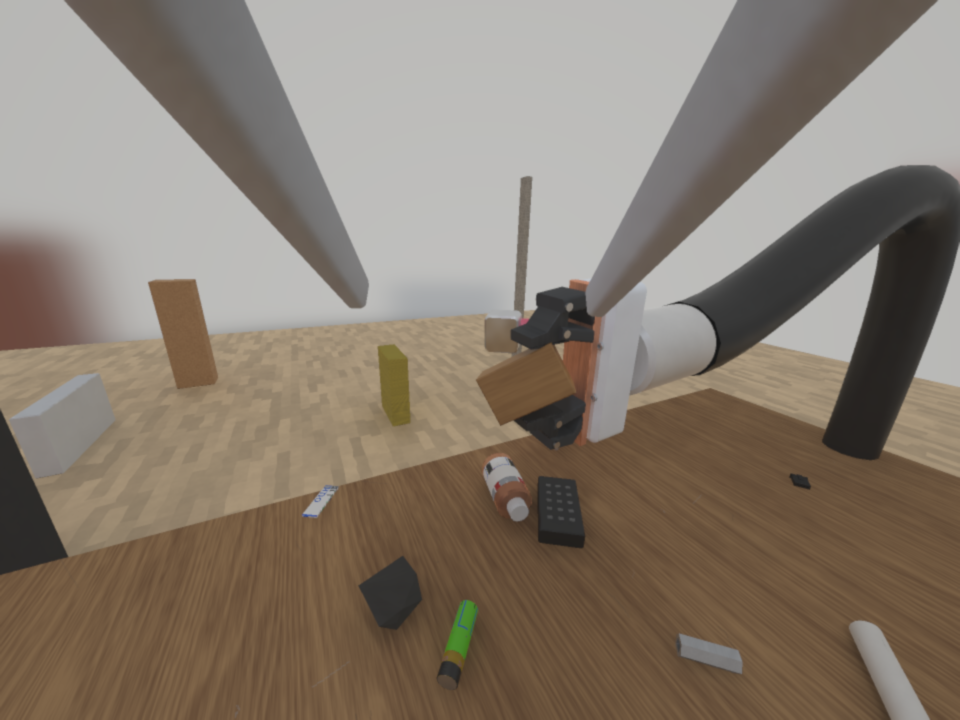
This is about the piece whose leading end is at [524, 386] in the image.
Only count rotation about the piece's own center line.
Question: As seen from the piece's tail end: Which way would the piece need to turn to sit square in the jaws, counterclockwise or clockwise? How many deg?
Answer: Counterclockwise, 30°
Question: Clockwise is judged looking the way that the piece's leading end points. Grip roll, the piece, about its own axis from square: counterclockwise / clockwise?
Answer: Clockwise
